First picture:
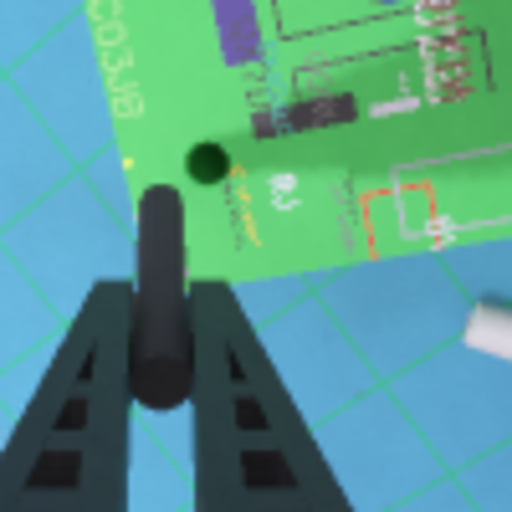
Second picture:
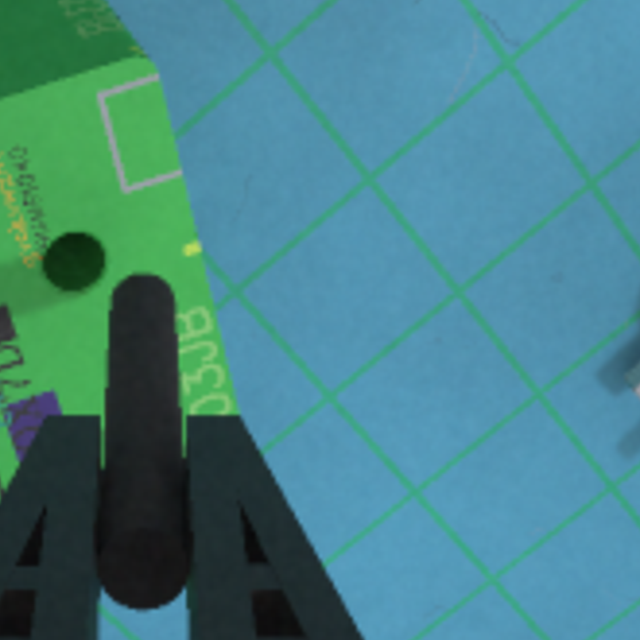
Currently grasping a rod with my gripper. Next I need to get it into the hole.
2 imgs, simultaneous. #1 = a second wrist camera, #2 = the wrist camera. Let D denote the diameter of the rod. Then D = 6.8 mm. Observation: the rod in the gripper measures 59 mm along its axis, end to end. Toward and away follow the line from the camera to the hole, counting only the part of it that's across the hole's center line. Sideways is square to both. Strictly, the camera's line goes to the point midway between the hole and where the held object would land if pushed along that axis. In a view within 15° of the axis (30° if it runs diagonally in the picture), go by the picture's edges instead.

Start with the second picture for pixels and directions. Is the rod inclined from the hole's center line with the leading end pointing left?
No
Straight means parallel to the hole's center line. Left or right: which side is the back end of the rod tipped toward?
Left
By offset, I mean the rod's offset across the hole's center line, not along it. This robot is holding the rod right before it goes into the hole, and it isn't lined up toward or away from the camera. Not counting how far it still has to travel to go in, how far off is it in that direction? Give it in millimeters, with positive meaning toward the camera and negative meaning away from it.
+1.3 mm
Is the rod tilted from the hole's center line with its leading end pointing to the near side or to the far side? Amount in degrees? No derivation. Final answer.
11 degrees to the far side
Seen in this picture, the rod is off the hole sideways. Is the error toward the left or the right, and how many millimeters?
Toward the right, 4.5 mm
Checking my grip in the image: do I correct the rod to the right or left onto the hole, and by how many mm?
Left, 4.5 mm
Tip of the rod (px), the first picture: (161, 204)
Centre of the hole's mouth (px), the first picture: (207, 164)
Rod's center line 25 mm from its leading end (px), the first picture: (161, 266)
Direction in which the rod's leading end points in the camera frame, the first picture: [0.01, -0.44, 0.90]
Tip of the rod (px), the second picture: (142, 304)
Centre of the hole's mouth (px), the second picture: (74, 263)
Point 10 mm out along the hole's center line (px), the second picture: (93, 301)
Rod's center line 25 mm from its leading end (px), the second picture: (143, 395)
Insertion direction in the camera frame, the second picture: [-0.22, -0.53, 0.82]
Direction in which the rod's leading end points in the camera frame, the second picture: [0.01, -0.44, 0.90]
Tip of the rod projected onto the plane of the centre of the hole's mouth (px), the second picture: (105, 235)
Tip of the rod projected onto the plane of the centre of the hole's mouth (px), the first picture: (185, 181)
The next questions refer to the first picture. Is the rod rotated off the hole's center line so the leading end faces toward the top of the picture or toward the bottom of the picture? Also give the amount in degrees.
6 degrees up
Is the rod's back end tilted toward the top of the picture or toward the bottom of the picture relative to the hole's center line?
Down
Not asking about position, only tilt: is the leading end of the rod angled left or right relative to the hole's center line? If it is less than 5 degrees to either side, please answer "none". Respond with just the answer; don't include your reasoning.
Left
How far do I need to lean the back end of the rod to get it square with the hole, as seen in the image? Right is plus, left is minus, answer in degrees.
-13°
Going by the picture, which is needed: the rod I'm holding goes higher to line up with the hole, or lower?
higher
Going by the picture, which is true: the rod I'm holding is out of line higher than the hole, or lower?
lower
